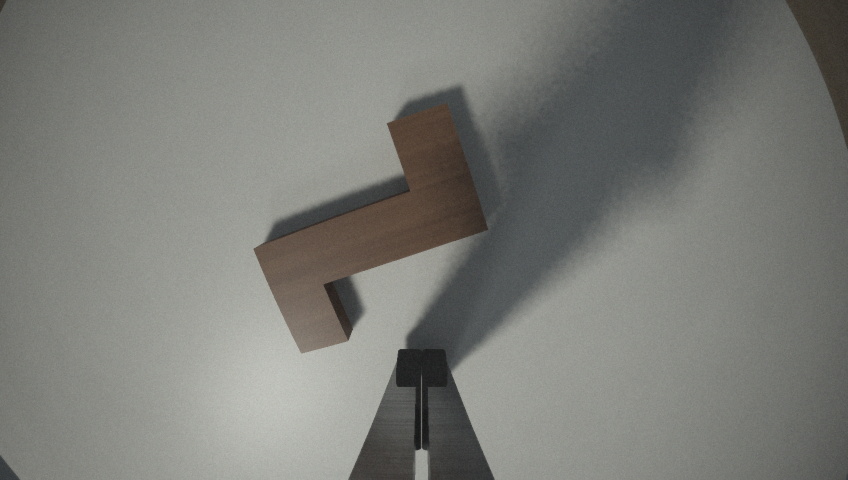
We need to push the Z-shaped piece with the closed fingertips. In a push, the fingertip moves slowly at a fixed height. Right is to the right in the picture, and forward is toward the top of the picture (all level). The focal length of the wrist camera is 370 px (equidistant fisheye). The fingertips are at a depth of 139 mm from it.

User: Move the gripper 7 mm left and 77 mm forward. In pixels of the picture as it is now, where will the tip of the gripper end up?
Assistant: (401, 168)

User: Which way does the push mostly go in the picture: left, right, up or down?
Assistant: up

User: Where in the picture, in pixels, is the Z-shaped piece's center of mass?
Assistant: (366, 236)

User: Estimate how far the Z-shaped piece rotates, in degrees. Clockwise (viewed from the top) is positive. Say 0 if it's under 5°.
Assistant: -30

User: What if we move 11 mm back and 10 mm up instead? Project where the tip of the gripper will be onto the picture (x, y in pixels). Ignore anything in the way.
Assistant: (421, 404)

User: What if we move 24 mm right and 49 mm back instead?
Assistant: (473, 454)
